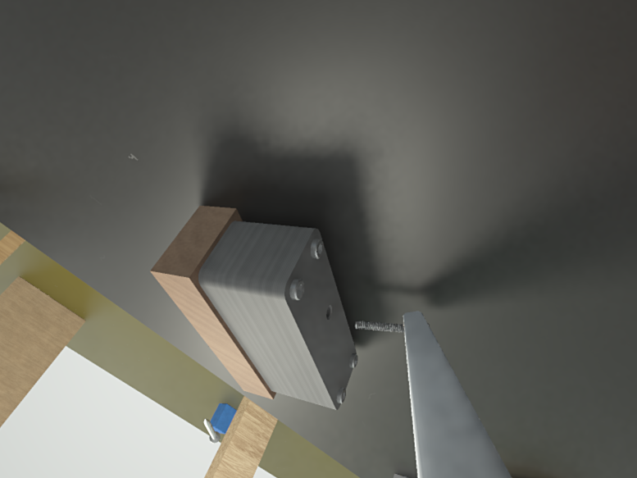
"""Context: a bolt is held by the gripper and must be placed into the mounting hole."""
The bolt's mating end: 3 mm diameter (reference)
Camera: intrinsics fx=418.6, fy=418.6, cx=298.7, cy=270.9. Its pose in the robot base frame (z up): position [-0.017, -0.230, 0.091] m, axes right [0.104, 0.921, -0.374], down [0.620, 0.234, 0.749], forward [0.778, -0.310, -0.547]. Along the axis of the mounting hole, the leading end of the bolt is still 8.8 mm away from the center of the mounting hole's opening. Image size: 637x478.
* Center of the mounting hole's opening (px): (329, 312)
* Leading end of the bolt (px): (356, 324)
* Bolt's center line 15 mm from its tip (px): (398, 327)
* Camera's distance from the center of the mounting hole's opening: 14.8 cm
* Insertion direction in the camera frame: [-0.89, -0.13, 0.43]
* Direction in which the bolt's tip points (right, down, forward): [-0.90, -0.02, 0.44]
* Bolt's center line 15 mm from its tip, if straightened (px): (398, 332)
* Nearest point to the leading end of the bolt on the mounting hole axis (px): (353, 317)
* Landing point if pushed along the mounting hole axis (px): (333, 320)

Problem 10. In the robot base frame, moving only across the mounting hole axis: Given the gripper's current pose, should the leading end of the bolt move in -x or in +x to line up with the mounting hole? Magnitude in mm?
-x, 6 mm

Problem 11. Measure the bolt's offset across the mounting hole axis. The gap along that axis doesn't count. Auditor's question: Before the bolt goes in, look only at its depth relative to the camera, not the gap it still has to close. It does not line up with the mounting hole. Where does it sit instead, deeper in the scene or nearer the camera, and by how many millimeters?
Deeper in the scene, 5 mm

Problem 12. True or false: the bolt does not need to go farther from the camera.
True

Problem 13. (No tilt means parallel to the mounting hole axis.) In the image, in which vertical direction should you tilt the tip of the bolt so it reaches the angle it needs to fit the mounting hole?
Up

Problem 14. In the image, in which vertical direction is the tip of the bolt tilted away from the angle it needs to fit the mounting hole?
Down

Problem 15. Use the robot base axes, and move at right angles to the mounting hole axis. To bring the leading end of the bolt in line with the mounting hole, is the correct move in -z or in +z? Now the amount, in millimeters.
+z, 1 mm

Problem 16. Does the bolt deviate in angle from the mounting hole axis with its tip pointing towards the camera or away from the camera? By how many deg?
Away, 1°

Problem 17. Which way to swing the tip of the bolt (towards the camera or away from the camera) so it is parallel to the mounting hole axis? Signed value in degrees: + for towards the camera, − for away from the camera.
+1

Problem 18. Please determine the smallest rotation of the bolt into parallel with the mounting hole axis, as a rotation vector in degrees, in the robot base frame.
[5, 1, -4]

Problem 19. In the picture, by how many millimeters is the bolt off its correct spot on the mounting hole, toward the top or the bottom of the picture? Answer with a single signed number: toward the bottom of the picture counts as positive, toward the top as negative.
+2 mm

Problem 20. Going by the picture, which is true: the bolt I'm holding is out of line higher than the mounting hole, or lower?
lower

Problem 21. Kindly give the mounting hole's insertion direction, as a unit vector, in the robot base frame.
[0.16, -0.99, 0.00]

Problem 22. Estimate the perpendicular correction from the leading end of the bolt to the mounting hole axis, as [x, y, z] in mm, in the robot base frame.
[-5.8, -1.0, 0.8]
